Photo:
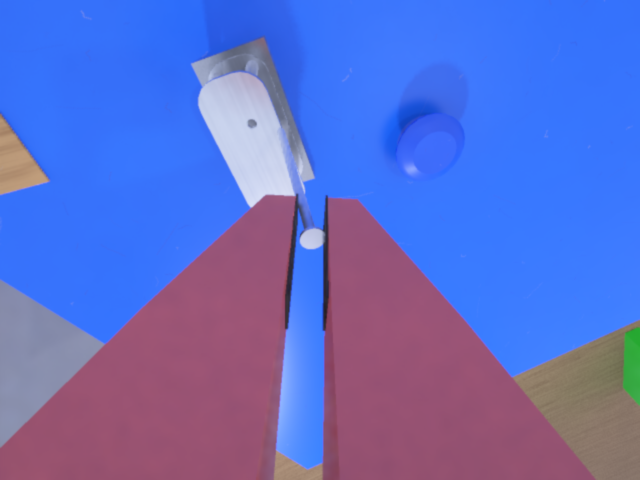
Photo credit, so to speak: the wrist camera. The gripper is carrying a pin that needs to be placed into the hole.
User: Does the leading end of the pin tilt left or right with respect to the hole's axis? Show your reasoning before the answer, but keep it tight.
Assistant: Leading end at [279, 127]
50 mm back along its center line: [300, 197]
If it were straight, that would be at [278, 197]
The difference has a component of 21.8 px right
At about 3.52 px/mm, that's 21.8 / 3.52 = 6.2 mm
Its back end leans asin(6.2 / 50) = 7° that way, so its leading end points left
Answer: left
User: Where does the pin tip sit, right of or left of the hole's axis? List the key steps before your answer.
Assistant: Leading end at [279, 127], hole at [251, 124]
Gap along the axis ≈ 2.1 mm
Pushed straight in, it lands at [279, 125]
Its miss has a component of 27.9 px right
Scale that way ≈ 2.63 px/mm
Offset = 27.9 / 2.63 = 10.6 mm
Answer: right
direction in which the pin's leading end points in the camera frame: [-0.20, -0.62, 0.76]
